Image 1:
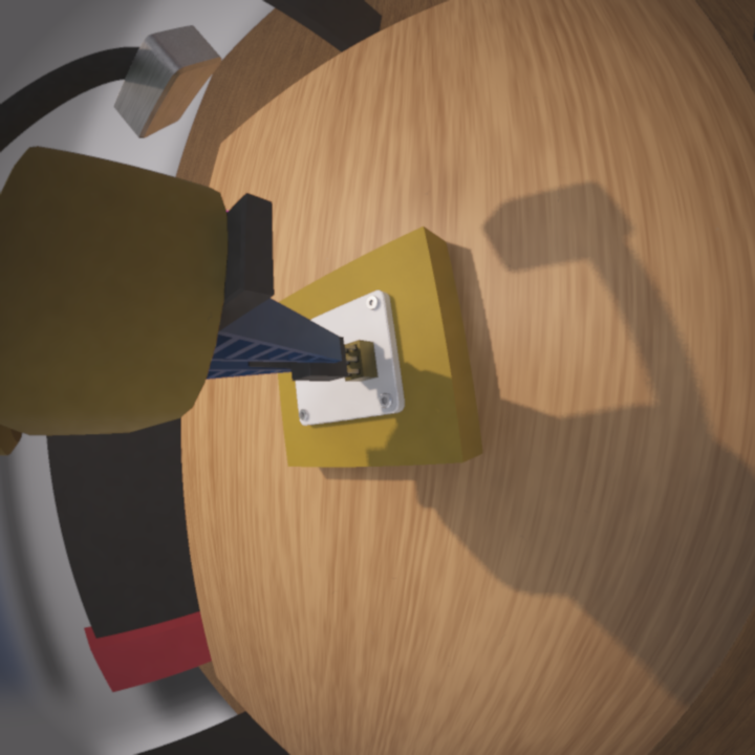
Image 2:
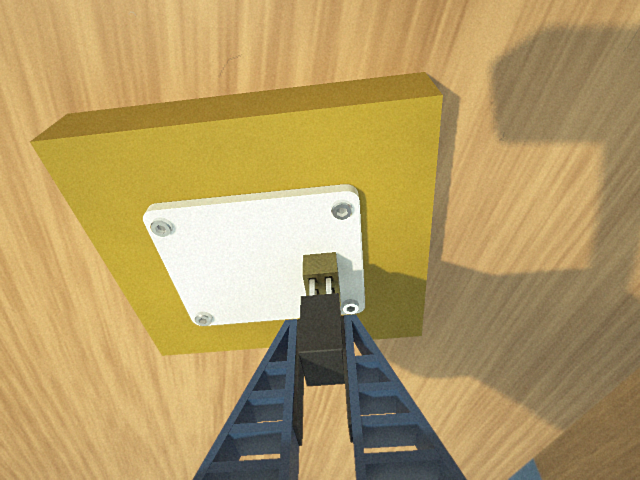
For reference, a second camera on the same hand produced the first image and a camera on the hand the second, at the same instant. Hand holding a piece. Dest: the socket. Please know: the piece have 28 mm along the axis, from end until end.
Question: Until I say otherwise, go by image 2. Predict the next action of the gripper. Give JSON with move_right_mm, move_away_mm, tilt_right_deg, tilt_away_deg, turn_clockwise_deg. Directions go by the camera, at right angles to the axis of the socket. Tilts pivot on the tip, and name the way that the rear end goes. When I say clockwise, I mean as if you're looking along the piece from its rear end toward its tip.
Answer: {"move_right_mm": 0.1, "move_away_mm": 0.0, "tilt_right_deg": 0, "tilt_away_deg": 0, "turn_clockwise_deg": 0}
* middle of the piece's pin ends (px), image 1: [351, 360]
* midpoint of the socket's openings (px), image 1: [351, 360]
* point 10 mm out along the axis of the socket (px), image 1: [334, 359]
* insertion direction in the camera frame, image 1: [0.63, 0.02, 0.78]
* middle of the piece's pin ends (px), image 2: [322, 291]
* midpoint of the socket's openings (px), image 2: [322, 291]
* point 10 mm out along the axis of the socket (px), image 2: [323, 315]
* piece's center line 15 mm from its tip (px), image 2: [322, 329]
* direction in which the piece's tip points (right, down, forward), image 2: [-0.01, -0.62, 0.78]
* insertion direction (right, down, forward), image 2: [-0.01, -0.63, 0.78]
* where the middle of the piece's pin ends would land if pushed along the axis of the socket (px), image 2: [322, 291]
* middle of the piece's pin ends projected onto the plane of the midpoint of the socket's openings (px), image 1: [351, 360]
